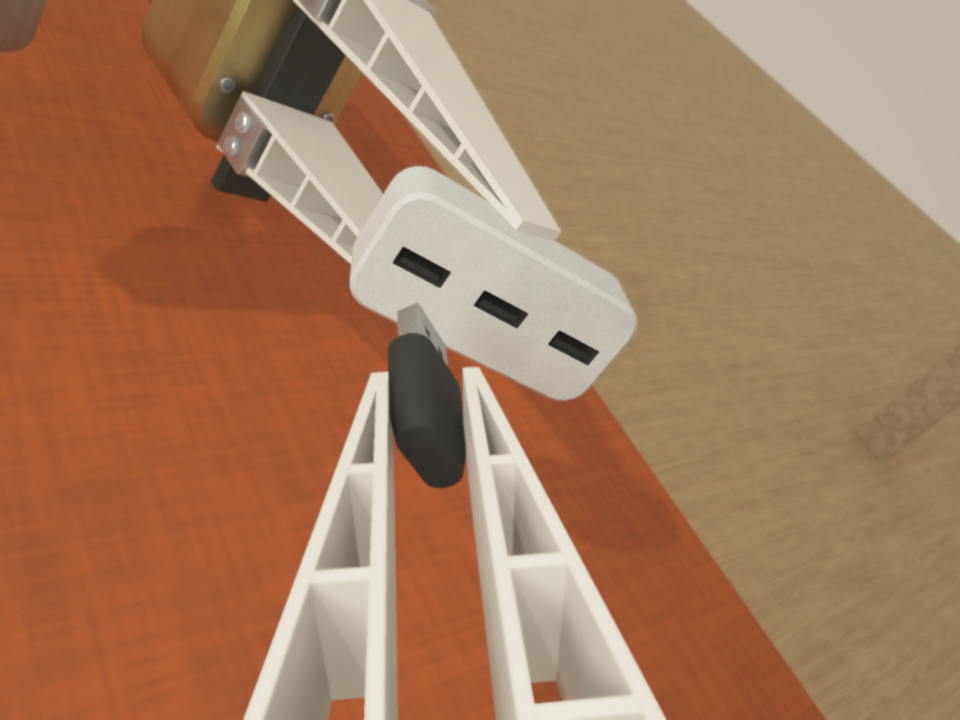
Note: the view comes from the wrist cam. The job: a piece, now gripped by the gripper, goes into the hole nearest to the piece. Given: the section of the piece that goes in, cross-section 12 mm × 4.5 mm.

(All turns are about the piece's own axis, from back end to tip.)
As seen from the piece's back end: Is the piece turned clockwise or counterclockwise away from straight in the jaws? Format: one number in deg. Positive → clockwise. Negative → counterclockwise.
-25
